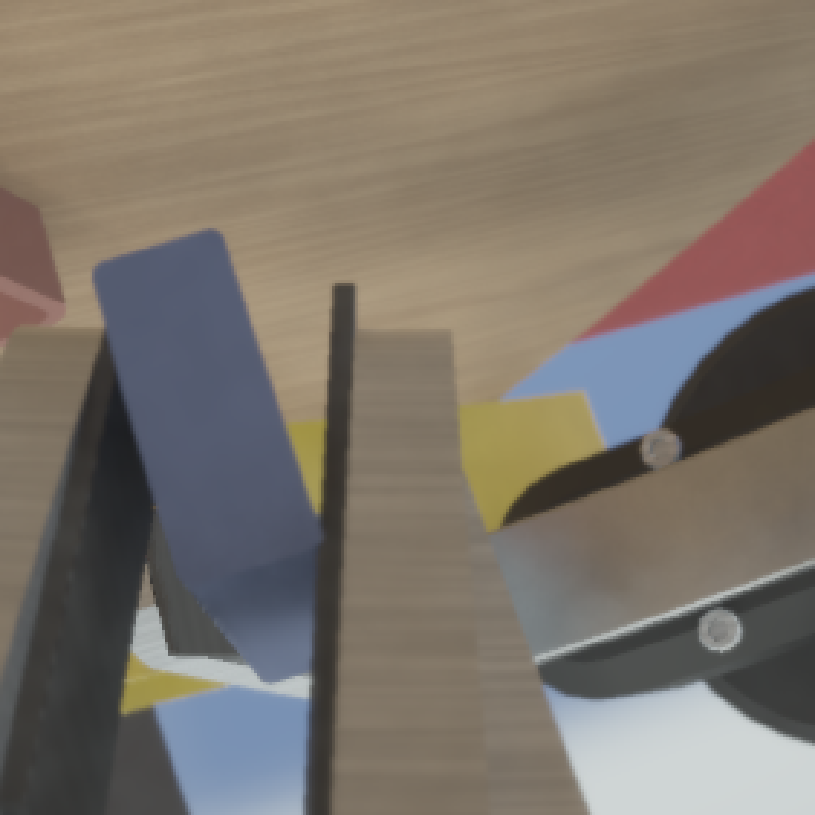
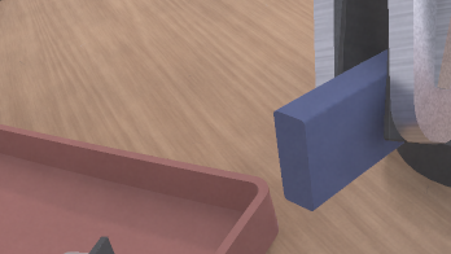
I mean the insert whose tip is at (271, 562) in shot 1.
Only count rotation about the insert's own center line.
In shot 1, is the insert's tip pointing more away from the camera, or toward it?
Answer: Away
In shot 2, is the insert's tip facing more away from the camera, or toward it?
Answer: Toward
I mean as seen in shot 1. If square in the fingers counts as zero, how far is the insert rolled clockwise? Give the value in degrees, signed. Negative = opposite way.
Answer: -19
